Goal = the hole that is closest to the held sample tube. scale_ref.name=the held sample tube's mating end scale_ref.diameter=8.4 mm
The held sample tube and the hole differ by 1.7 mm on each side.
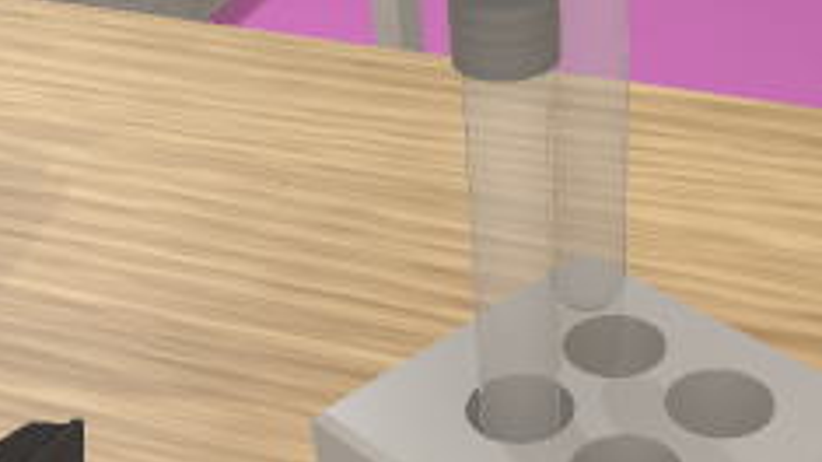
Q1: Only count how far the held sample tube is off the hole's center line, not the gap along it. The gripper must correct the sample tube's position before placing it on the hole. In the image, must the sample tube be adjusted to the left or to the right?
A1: To the right
